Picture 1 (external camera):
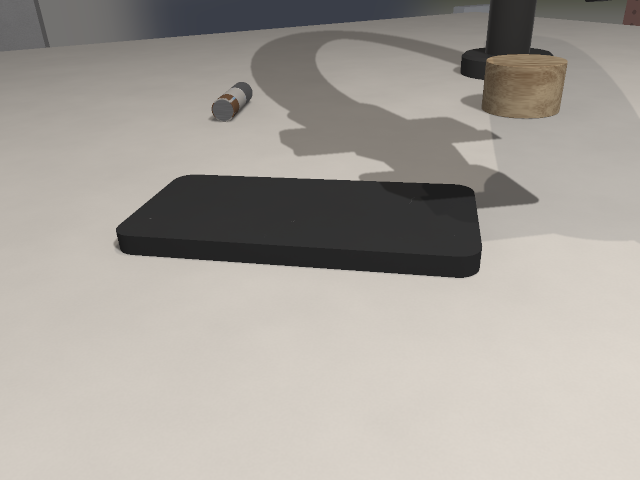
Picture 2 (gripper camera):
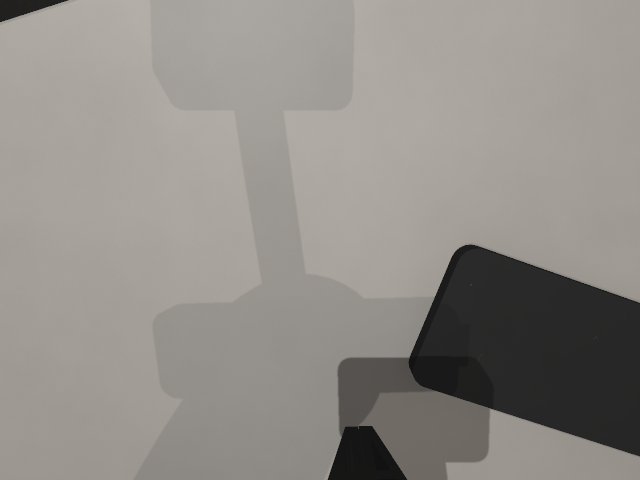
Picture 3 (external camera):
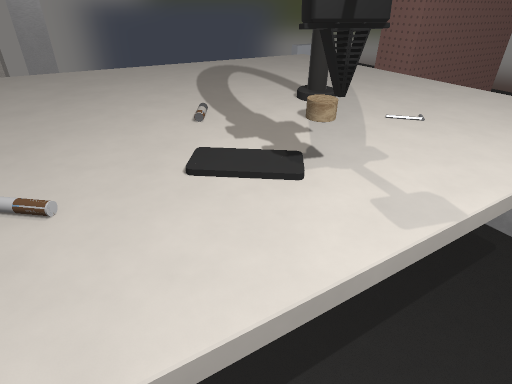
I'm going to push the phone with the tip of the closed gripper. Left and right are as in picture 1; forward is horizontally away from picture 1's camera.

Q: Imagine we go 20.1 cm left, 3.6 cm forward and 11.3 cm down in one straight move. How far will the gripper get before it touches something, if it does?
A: About 16.9 cm
